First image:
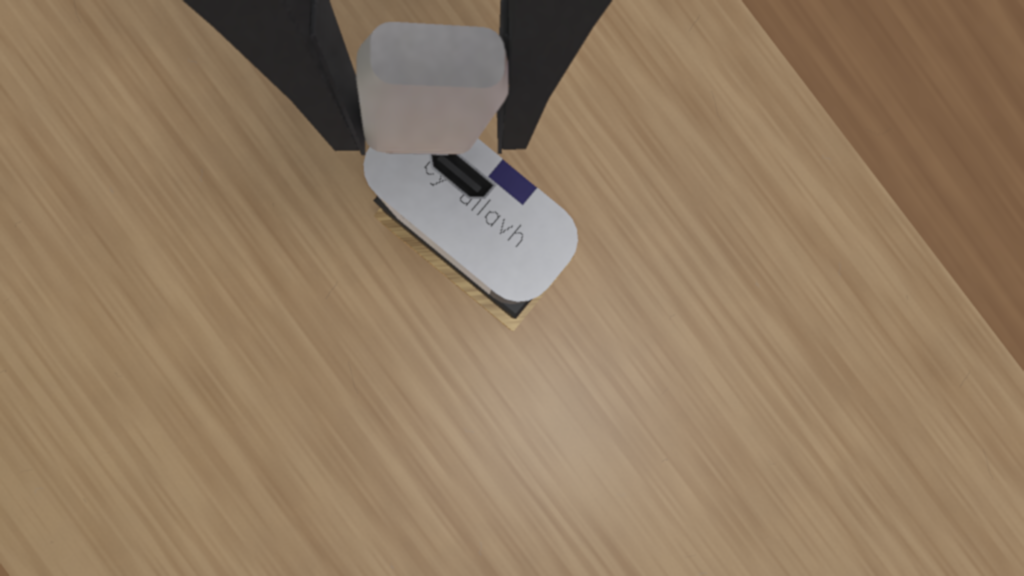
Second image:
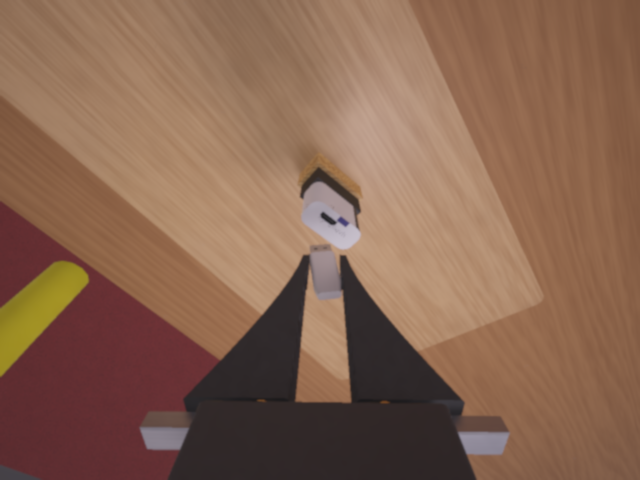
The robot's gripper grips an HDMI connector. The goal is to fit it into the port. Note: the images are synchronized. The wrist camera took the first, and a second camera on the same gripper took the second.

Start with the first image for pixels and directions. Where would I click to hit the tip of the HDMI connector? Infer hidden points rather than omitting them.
(417, 140)
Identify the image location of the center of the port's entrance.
(459, 172)
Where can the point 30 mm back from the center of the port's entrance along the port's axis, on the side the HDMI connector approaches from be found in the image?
(452, 134)
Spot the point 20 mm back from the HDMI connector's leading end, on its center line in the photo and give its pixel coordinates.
(424, 111)
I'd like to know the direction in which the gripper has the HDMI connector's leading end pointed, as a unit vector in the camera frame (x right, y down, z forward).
[-0.19, -0.02, 0.98]
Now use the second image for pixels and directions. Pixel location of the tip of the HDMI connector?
(319, 247)
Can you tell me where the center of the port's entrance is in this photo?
(328, 219)
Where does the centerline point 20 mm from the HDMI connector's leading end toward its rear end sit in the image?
(323, 267)
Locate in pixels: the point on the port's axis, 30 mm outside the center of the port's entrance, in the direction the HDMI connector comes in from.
(328, 241)
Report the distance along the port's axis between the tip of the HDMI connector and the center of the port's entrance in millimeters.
33.2 mm
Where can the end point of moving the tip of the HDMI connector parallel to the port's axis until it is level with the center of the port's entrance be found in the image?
(320, 221)
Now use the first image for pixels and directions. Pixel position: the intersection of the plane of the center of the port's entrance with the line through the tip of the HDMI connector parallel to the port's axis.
(432, 181)
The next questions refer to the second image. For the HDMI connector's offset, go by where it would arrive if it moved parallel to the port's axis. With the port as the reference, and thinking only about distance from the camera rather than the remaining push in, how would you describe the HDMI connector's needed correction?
Closer to the camera
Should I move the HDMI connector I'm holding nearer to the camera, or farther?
I should move it nearer.
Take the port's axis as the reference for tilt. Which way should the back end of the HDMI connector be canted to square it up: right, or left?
It should be canted left.
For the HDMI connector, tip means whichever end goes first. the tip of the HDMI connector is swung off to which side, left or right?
left
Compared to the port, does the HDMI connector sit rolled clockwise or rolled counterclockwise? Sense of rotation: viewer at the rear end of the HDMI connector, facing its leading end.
Counterclockwise
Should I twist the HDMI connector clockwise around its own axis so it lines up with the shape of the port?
Yes
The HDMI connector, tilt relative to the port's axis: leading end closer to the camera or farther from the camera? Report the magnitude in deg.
4° closer
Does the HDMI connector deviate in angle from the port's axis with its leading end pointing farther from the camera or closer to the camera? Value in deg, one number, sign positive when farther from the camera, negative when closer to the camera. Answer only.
-4
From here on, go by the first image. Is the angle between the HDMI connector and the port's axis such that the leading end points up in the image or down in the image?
Up
